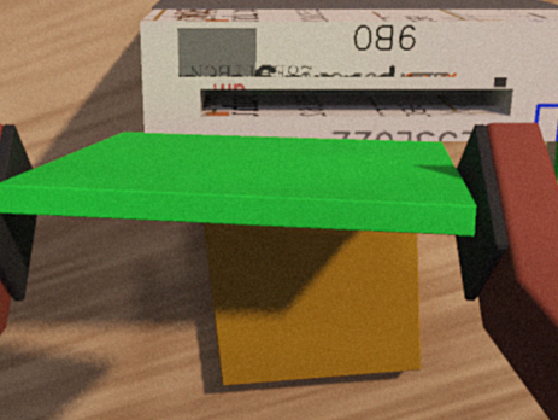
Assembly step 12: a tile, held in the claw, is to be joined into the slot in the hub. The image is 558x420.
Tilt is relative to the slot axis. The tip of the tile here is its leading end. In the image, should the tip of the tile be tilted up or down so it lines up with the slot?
up
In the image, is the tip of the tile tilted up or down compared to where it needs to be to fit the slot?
down
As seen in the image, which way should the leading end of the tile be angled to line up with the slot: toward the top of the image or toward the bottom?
top
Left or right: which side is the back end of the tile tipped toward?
Left
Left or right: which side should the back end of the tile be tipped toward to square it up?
Right
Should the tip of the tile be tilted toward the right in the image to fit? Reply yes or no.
no
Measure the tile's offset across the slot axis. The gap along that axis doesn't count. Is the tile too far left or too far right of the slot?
left
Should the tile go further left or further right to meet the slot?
right
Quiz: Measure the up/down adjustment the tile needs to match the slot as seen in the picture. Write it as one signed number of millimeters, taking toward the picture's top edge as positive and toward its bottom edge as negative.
+6.7 mm
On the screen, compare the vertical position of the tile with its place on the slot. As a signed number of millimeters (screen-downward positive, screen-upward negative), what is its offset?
+6.7 mm
